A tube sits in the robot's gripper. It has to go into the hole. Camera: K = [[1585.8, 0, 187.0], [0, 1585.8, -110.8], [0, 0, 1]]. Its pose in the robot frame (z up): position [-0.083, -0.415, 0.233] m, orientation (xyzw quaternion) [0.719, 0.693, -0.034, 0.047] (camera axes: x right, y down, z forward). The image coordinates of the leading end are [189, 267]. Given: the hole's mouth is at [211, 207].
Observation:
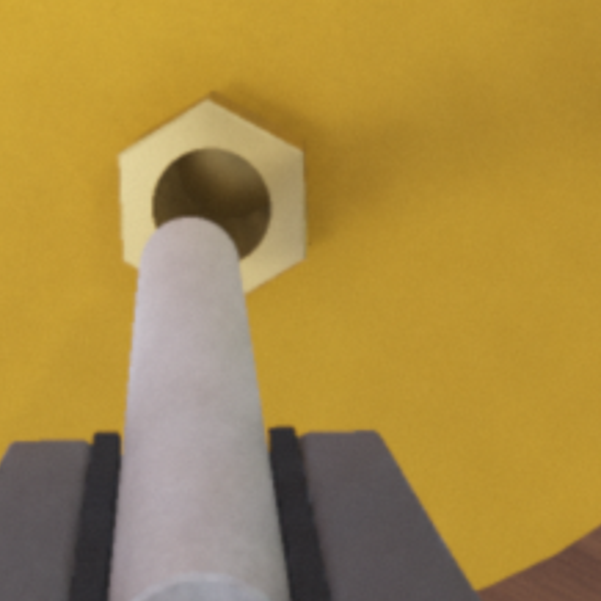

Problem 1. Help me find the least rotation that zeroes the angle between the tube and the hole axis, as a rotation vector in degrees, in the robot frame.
[7, 0, 0]
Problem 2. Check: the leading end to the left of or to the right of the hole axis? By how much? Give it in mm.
Left, 0.9 mm
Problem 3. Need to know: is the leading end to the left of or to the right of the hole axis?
Left
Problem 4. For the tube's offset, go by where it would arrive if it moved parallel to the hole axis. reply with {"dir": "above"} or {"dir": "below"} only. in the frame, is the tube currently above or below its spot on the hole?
{"dir": "below"}
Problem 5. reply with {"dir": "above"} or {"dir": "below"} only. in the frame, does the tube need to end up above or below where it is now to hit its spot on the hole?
{"dir": "above"}
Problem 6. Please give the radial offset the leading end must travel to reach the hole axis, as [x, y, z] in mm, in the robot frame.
[-3.4, 1.1, 0.0]
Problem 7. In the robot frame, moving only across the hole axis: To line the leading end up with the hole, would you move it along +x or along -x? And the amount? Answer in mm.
-x, 3.4 mm
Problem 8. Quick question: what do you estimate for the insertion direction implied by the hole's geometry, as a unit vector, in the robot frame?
[0.00, 0.00, -1.00]
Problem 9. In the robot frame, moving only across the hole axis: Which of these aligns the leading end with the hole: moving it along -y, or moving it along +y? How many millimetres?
+y, 1.1 mm
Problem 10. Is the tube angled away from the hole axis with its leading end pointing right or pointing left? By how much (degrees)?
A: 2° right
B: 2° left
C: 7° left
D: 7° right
C
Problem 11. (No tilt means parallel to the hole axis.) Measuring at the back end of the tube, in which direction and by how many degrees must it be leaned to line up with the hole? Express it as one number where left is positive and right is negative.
+7°
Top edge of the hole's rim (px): [211, 147]
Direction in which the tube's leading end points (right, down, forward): [-0.01, -0.02, 1.00]
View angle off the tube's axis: 15°
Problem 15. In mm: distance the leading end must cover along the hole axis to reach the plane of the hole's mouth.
Hard to tell from nearly end-on: probably 0 to 18 mm. A look from the side would settle it.
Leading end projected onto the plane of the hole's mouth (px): [203, 236]
